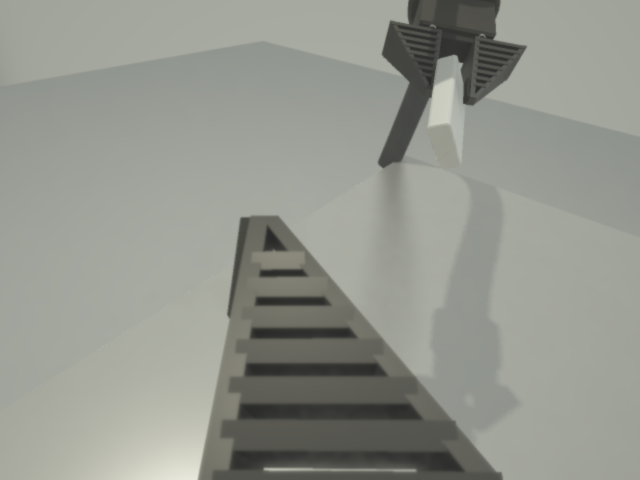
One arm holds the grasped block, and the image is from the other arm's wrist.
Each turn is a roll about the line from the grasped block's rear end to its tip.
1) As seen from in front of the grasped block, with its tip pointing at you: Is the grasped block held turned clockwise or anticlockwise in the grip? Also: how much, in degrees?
Anticlockwise, 31 degrees
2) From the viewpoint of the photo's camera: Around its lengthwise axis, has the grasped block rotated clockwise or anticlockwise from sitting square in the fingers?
Anticlockwise
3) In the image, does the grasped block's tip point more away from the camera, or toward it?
Toward
